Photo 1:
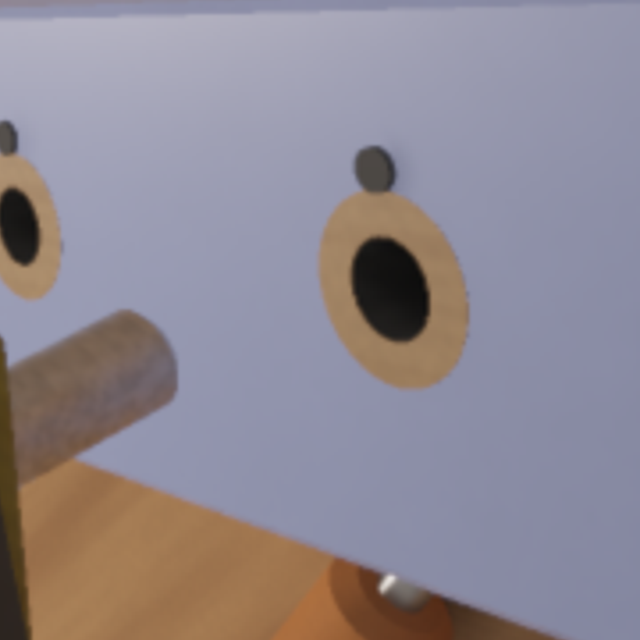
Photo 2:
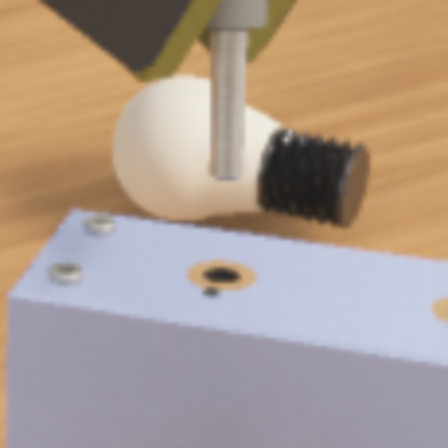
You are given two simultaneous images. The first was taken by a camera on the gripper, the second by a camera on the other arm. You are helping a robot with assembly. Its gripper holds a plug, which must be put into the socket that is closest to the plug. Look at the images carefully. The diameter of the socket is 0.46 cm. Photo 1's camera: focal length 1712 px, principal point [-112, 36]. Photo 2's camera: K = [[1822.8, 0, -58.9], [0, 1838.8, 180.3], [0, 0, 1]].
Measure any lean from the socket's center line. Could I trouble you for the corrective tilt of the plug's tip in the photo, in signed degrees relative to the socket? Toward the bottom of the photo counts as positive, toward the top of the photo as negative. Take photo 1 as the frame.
+11°
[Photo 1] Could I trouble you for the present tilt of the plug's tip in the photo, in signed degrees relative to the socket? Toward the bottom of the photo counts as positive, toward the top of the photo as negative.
-11°
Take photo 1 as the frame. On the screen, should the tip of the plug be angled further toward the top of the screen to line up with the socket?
No
